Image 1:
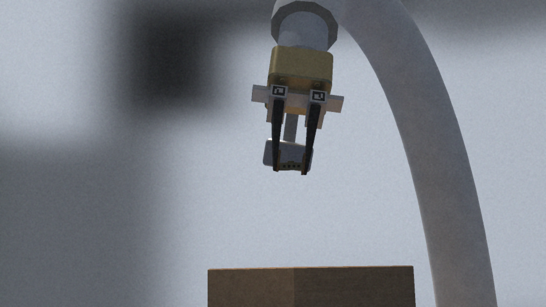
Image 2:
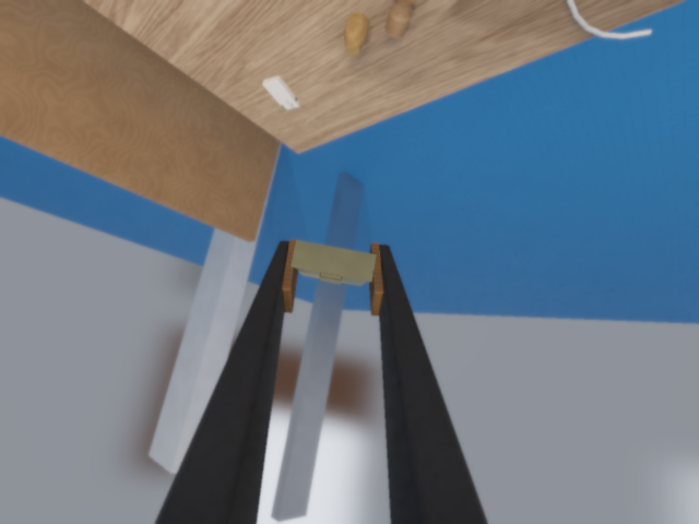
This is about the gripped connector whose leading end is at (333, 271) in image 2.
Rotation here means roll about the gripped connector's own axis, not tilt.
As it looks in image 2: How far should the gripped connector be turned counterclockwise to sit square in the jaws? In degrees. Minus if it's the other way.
8.4
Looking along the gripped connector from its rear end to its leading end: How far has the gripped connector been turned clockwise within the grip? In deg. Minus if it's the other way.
8.4
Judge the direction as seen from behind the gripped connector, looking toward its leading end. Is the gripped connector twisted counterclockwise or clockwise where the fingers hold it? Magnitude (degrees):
Clockwise, 8.4 deg
